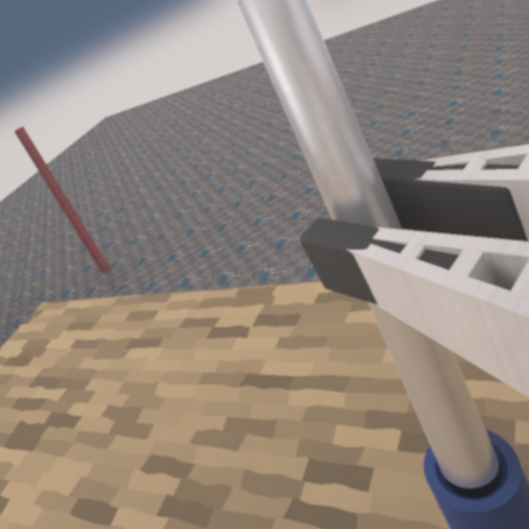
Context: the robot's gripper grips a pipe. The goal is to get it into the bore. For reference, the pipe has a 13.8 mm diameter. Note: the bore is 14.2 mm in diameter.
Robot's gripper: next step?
Tilt the pipe's tail end 6 degrees nearer to the camera, pivoting on its tip. Then guide it straight in.
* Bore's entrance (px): [470, 466]
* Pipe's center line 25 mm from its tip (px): [433, 381]
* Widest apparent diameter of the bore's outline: 61 px
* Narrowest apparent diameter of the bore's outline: 52 px
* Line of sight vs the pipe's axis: 45 degrees
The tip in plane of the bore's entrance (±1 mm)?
Yes
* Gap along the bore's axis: 0.9 mm
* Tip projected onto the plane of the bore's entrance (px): [469, 466]
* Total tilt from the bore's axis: 7 degrees
